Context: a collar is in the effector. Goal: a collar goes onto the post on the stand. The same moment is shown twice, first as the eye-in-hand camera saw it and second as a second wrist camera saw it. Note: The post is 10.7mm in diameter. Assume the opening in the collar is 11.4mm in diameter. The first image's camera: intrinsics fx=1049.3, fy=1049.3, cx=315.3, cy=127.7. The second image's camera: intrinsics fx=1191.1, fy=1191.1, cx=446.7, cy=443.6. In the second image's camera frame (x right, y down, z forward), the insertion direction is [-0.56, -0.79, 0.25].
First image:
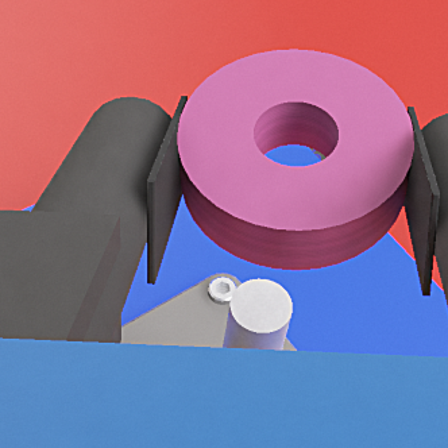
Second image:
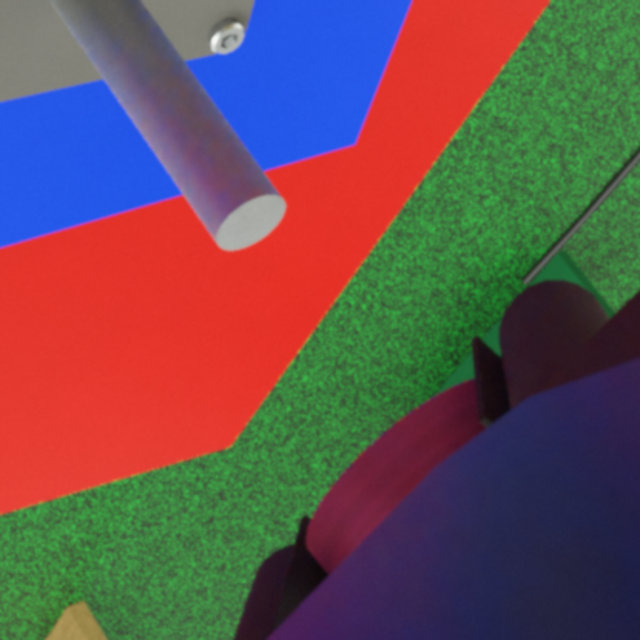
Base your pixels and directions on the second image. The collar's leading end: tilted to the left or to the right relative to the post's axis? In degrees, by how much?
left, 6°
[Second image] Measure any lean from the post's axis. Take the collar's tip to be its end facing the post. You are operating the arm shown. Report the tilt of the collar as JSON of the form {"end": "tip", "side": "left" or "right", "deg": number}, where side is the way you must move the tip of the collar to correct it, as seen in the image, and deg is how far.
{"end": "tip", "side": "right", "deg": 6}
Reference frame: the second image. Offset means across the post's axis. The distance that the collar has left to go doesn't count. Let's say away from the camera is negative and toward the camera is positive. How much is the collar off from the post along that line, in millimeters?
+4.0 mm
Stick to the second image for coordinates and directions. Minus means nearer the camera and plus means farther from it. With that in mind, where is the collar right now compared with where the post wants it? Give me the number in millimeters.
-4.0 mm
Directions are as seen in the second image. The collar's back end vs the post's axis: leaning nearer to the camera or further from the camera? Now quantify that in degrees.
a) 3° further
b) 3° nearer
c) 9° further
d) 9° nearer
b
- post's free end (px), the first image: (261, 305)
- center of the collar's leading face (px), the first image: (294, 176)
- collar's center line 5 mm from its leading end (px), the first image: (295, 153)
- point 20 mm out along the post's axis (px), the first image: (276, 237)
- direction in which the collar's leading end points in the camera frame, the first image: [-0.04, 0.65, 0.76]
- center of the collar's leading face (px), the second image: (408, 466)
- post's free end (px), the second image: (251, 223)
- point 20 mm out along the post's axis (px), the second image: (332, 338)
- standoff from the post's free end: 40.9 mm
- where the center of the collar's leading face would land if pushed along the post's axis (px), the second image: (234, 216)
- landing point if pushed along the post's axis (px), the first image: (260, 327)
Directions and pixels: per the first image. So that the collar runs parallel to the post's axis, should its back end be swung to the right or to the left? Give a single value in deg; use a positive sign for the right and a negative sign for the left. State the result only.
6
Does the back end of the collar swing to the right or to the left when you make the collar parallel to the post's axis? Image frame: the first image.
right
